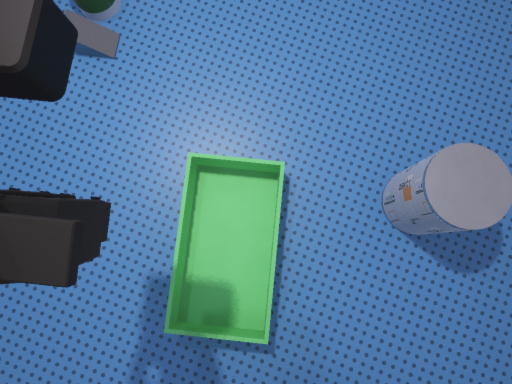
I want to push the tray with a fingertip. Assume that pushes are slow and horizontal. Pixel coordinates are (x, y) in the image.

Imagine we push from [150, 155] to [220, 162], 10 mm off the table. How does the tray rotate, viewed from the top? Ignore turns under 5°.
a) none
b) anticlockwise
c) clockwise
c
